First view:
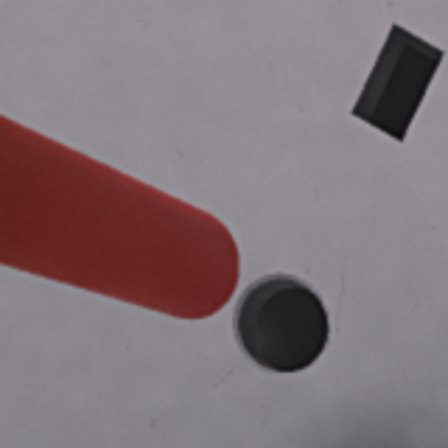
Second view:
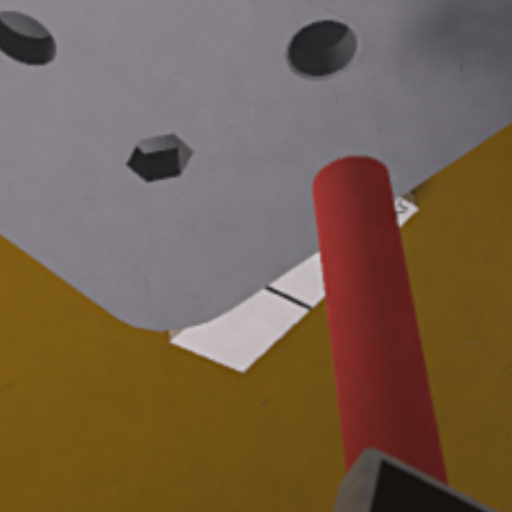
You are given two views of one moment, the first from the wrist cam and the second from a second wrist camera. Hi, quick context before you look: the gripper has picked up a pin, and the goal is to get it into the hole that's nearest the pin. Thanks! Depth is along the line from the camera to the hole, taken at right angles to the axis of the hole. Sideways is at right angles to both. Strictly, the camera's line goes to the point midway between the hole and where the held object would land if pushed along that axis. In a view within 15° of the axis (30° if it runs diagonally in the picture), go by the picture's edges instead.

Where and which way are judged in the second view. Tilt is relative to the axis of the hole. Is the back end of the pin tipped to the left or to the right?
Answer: left
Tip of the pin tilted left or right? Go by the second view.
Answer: Right
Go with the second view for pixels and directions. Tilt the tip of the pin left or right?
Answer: Left
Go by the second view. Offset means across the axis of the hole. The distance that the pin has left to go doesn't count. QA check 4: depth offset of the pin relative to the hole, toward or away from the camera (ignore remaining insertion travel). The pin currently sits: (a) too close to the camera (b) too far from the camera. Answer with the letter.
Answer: a
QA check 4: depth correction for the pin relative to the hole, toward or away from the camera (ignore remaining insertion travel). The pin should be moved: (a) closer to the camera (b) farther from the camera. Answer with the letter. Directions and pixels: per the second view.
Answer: b
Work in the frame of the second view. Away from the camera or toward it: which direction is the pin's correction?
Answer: Away from the camera.
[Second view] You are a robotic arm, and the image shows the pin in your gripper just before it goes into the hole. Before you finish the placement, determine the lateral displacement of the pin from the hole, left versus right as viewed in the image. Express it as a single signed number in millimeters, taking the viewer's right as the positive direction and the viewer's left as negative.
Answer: -1 mm
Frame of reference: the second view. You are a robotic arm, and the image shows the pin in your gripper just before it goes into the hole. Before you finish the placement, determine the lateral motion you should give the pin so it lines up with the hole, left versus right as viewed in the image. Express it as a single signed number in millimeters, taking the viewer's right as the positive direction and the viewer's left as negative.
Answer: +1 mm
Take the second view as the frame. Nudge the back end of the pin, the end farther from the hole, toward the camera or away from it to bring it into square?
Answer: Toward the camera
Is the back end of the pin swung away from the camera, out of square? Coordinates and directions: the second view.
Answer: Yes
